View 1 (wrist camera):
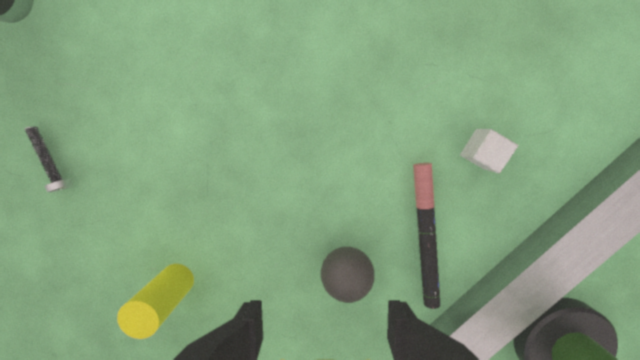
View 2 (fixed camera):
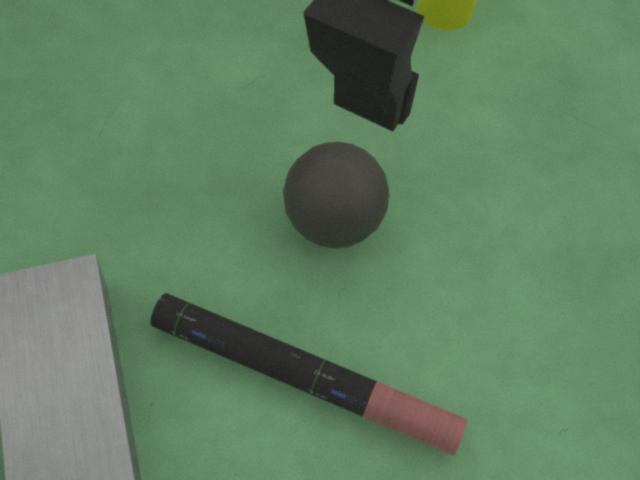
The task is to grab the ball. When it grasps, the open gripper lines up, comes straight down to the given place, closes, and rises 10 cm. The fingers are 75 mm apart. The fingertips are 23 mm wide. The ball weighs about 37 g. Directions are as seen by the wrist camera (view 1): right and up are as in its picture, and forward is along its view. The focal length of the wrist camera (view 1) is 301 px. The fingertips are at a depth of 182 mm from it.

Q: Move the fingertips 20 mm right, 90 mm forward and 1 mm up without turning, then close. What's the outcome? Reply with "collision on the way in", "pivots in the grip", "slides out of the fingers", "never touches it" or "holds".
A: holds

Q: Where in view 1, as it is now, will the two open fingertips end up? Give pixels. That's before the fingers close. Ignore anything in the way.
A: (304, 272) and (387, 271)

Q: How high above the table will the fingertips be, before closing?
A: 28 mm
